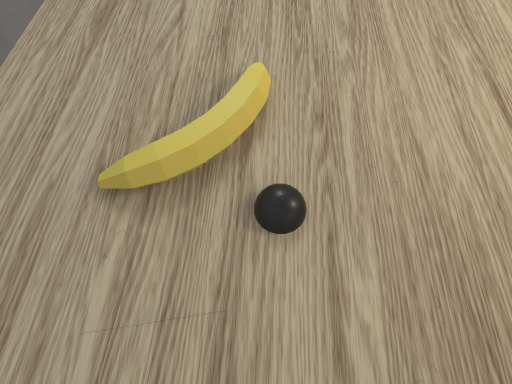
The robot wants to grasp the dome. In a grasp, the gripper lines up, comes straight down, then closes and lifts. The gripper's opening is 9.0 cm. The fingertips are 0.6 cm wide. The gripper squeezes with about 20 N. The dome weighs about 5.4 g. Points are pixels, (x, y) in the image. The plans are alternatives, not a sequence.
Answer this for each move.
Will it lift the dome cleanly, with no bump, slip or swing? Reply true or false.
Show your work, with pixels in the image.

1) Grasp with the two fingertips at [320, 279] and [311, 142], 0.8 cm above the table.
Way in: clear.
Between the pads: nothing. They close 0.4 cm to the side of it.
Answer: false

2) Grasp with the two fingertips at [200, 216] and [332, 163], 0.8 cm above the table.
Way in: clear.
The fingers overlap it by 0.5 cm from their tips.
They meet a corner or a slope.
That's too steep for friction to hold.
Answer: false
